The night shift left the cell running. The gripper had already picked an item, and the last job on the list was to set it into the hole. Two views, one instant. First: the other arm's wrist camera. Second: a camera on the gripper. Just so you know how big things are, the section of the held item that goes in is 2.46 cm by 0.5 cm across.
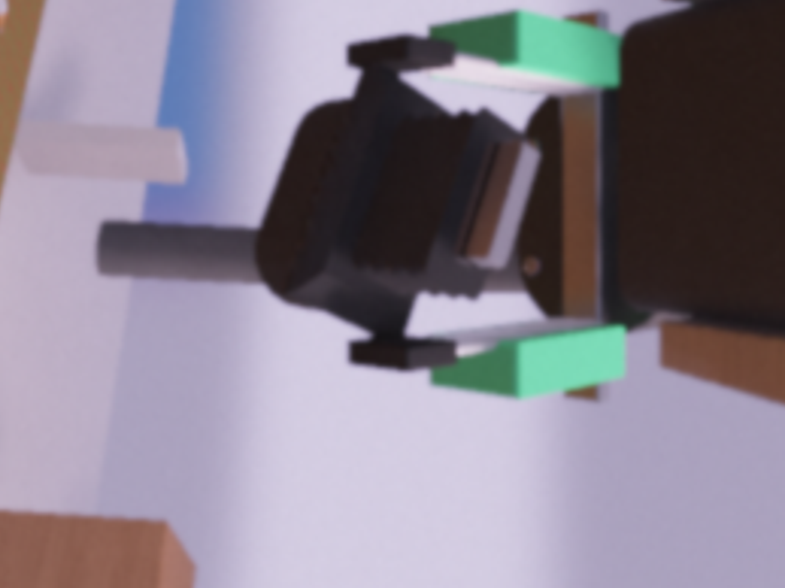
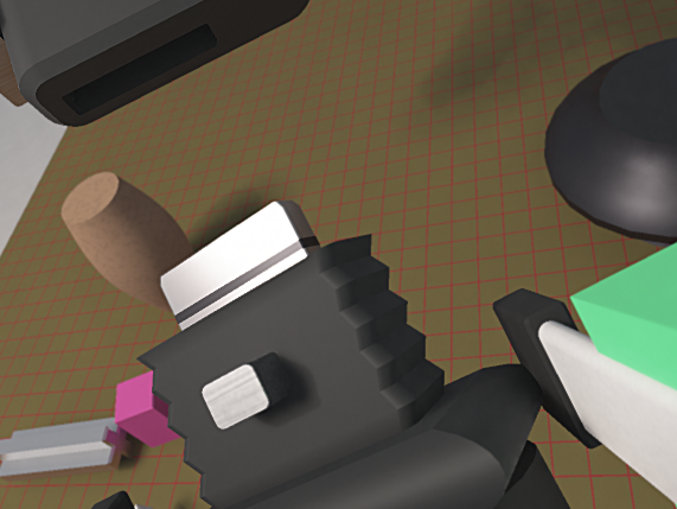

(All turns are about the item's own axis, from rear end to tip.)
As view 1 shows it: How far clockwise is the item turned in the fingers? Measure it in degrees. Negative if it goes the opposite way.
23.5
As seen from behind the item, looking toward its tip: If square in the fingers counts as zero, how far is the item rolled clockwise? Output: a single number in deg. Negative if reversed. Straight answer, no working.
-23.5
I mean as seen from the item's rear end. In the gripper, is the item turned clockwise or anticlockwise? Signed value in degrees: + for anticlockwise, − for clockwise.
23.5
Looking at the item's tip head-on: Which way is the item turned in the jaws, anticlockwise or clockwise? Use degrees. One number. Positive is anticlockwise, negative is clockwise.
-23.5
